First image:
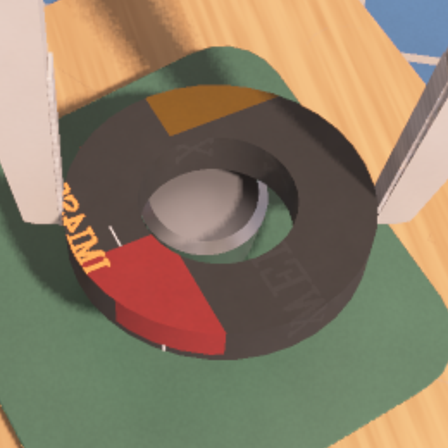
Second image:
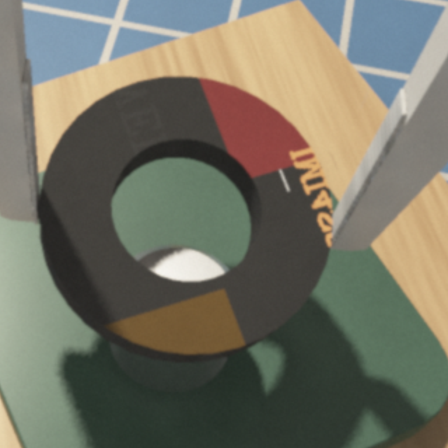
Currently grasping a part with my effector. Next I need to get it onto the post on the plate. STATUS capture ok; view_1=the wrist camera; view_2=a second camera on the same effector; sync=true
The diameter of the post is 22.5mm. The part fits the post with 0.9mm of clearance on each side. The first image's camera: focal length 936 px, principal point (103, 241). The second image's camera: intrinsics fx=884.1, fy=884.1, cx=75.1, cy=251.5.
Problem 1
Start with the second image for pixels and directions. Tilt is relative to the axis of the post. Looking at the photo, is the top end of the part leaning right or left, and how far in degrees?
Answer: Right, 5°
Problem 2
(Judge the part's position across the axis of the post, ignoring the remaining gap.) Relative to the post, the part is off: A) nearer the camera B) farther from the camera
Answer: B
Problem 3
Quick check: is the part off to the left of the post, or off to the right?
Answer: It's off to the left.
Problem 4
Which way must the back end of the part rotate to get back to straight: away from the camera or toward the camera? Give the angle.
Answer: Away from the camera, 14°
